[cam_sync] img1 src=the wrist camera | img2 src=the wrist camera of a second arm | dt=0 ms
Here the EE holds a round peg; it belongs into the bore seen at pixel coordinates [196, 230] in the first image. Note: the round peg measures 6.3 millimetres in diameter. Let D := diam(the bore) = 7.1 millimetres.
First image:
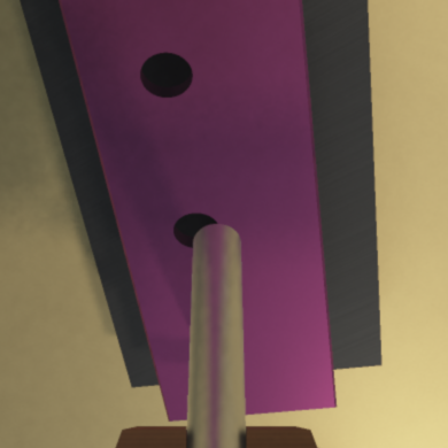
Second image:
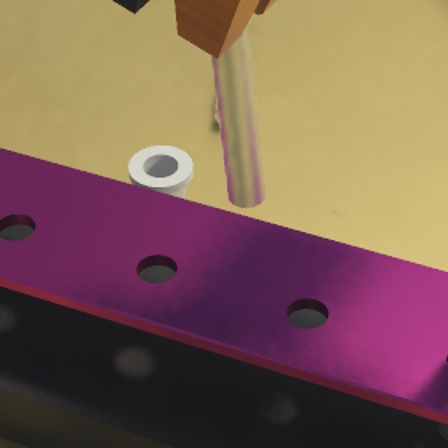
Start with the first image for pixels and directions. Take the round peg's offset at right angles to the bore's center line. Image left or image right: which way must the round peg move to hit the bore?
Image left
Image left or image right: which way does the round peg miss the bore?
Image right
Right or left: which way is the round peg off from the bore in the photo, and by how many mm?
Right, 3 mm
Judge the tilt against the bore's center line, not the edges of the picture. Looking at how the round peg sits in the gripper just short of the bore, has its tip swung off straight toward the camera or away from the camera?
Its tip has swung 5.6° away from the camera.
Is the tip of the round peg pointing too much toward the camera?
No
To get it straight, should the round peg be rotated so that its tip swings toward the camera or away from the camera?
Toward the camera
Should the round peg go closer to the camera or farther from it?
Farther
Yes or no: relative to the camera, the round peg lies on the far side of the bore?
No
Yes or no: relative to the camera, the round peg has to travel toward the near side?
No
